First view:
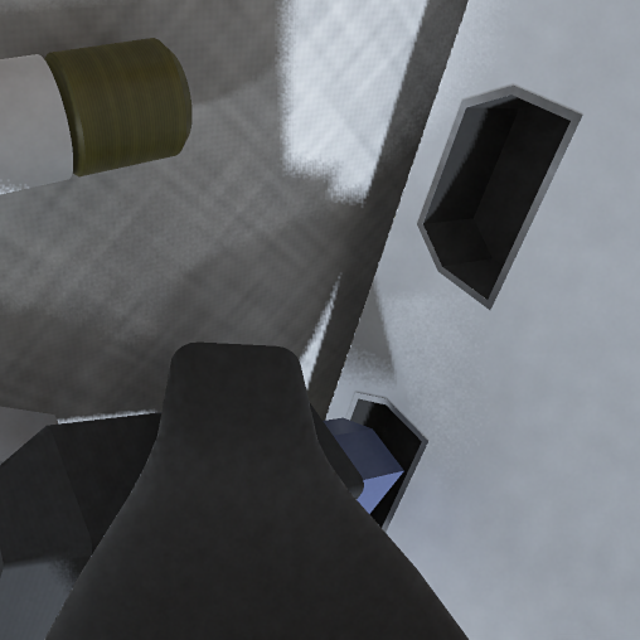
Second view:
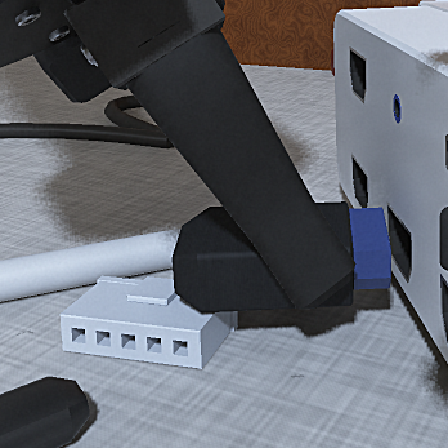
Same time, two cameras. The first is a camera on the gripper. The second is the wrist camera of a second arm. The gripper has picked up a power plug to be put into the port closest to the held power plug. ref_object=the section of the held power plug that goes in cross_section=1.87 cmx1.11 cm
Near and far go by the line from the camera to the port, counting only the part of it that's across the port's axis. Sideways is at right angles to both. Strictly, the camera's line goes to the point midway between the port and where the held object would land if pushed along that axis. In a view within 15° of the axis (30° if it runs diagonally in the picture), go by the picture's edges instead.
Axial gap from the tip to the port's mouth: 3.5 mm
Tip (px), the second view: (387, 249)
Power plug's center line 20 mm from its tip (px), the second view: (299, 253)
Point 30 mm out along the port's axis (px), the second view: (270, 258)

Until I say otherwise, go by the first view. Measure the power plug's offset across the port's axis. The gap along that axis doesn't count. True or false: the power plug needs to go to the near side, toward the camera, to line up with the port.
True

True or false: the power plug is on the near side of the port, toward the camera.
False
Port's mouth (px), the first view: (370, 462)
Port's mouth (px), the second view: (399, 243)
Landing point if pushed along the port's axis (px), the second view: (401, 247)
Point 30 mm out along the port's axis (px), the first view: (167, 531)

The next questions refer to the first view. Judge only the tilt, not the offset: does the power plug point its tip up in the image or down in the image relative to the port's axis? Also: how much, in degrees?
5 degrees down
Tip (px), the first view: (345, 481)
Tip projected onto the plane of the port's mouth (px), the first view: (365, 474)
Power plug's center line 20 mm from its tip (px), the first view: (221, 509)

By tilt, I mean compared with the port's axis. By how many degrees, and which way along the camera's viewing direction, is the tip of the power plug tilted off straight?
8° away from the camera

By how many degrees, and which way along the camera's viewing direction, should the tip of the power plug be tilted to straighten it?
8° toward the camera
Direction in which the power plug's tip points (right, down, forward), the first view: [0.81, -0.02, 0.58]

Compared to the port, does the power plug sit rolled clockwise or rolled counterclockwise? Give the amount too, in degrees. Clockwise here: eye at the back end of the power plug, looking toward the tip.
7 degrees clockwise
